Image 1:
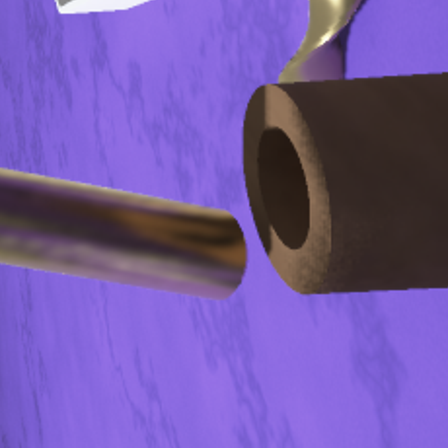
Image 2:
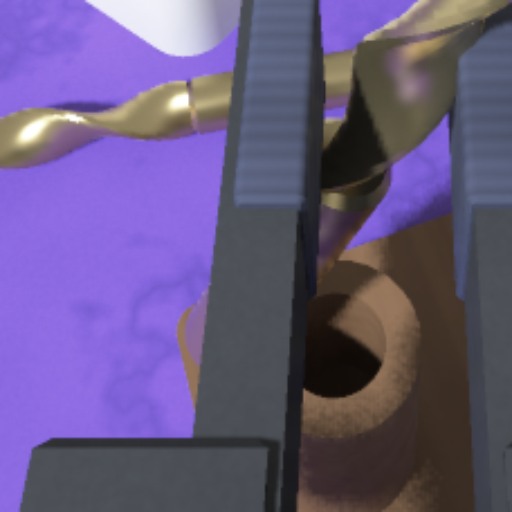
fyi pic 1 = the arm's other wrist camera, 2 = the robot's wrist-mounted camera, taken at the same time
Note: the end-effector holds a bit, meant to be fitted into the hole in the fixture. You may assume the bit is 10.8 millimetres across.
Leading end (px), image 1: (225, 255)
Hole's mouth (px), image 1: (282, 186)
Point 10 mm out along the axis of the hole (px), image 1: (190, 192)
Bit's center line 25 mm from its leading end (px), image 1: (35, 221)
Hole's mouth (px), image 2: (334, 344)
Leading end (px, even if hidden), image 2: (224, 338)
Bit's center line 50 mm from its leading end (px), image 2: (362, 136)
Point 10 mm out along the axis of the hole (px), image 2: (332, 312)
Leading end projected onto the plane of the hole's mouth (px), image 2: (226, 349)
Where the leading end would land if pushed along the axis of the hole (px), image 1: (256, 253)
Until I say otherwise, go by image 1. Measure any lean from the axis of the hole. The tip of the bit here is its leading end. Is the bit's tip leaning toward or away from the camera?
It's leaning away from the camera.
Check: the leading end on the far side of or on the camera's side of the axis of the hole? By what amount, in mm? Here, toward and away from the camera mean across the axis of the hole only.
Far side, 12.1 mm
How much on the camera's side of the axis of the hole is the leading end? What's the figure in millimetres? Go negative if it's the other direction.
-12.1
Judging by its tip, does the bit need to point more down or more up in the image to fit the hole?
up
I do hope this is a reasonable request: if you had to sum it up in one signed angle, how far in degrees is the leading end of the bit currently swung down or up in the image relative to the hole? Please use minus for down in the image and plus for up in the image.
-12°
